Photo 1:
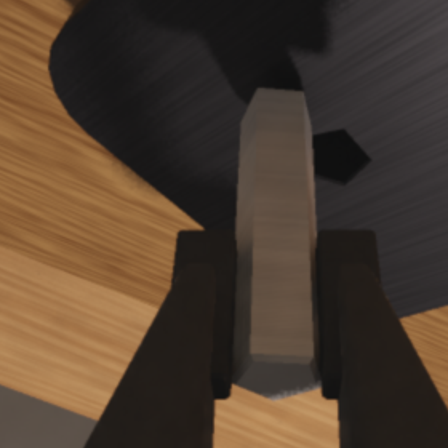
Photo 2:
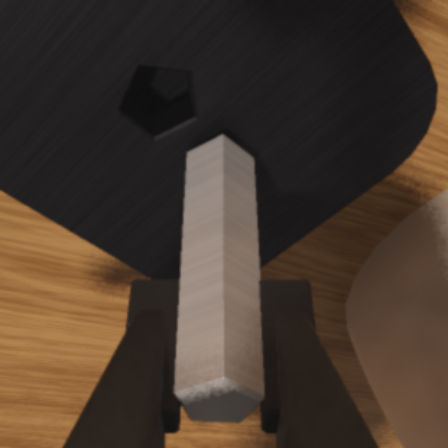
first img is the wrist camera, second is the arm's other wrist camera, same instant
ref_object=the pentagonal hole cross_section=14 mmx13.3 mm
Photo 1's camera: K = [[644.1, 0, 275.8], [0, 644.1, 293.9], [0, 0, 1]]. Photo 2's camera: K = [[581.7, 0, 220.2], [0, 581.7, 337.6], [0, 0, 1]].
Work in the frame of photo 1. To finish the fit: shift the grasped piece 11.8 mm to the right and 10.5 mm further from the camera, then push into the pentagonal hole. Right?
Not yet. Tilt the grasped piece's back end 10° to the left and 3° further from the camera, pivoting on its leading end. Twist it 29° anticlockwise, as seen from its back end. Then make that move, and guide it straight in.
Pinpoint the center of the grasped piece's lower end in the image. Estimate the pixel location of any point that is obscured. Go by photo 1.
(277, 112)
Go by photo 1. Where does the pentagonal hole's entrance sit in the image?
(331, 158)
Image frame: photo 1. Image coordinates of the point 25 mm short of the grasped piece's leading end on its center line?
(277, 215)
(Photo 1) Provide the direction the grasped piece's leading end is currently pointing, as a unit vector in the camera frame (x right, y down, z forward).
[0.00, -0.81, 0.59]
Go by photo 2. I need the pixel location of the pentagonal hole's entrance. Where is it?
(160, 102)
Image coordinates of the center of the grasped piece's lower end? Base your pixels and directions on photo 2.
(219, 162)
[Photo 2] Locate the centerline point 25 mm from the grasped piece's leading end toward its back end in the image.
(219, 255)
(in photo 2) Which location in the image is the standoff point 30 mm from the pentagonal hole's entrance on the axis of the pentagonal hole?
(183, 211)
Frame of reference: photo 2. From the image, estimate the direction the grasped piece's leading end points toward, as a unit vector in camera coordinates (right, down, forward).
[0.00, -0.81, 0.59]
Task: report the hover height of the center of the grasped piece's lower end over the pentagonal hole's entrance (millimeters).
2.9
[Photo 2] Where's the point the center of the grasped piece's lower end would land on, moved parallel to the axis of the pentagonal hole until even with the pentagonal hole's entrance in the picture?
(217, 153)
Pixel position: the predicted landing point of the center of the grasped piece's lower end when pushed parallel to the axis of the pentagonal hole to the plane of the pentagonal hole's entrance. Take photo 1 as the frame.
(280, 102)
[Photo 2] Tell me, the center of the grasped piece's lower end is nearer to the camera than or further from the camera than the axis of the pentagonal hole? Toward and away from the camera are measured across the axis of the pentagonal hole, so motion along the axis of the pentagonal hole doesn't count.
Further
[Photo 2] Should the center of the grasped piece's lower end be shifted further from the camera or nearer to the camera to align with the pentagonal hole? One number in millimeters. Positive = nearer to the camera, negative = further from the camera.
+13.6
